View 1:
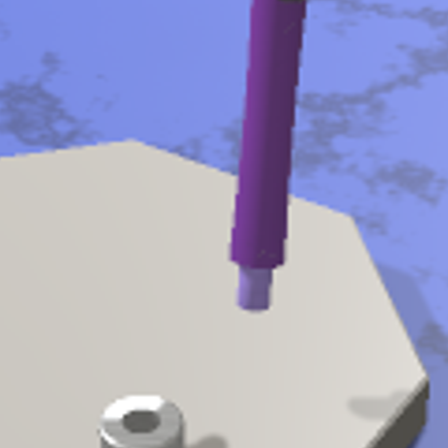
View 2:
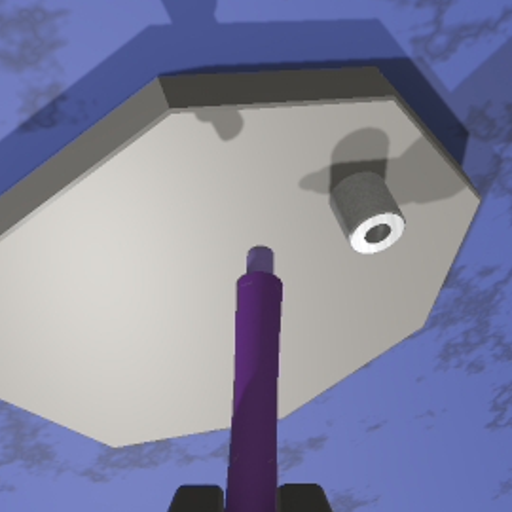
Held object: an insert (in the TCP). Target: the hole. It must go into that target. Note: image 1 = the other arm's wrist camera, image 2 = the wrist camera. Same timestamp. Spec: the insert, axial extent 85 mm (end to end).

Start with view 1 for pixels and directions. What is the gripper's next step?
Tilt the insert's back end 6° left and 19° to the near side, pivoting on its leading end. Shift the insert 15.1 mm left and 18.6 mm to the near side. Then guide it straight in.
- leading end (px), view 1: [253, 306]
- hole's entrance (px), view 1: [141, 420]
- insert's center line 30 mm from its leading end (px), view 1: [272, 82]
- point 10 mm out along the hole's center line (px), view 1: [137, 360]
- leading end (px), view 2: [260, 253]
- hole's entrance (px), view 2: [377, 233]
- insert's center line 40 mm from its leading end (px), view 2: [252, 483]
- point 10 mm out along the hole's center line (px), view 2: [400, 276]
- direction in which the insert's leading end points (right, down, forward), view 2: [0.02, -0.72, 0.70]
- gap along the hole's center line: 3.7 mm
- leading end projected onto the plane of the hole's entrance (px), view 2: [253, 237]
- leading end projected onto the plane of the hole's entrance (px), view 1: [253, 327]
